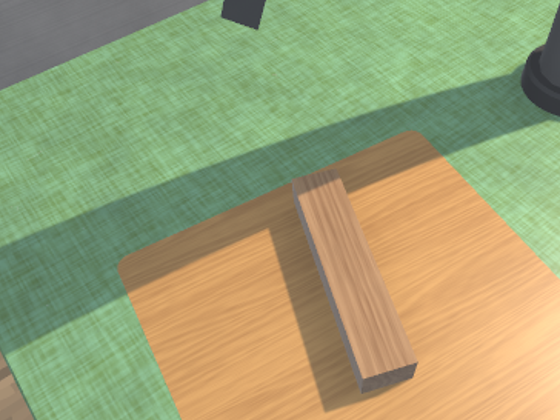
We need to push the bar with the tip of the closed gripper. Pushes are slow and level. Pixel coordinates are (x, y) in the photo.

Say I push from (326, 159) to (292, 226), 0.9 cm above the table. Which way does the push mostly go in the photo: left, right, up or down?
down

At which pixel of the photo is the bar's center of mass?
(347, 270)

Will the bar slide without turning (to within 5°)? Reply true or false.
false
